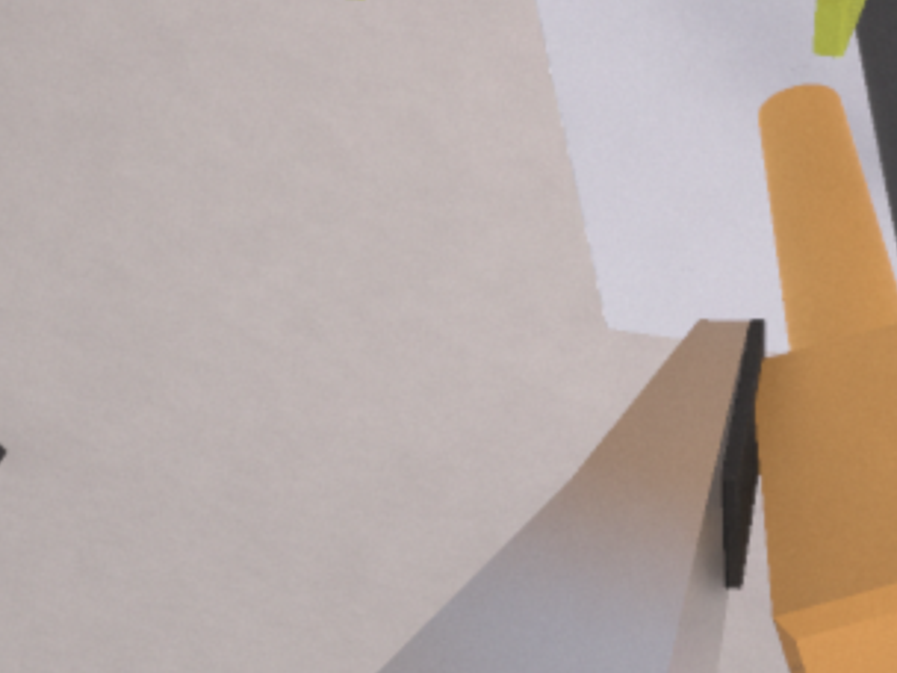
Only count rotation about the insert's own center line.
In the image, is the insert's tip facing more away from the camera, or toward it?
away
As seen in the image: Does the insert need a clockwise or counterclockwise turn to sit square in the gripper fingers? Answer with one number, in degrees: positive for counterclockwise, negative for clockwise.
-13.3
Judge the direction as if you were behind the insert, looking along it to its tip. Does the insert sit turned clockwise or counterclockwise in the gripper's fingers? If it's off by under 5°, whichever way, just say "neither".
counterclockwise
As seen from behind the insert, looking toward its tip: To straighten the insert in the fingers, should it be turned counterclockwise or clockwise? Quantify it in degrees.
13.3° clockwise
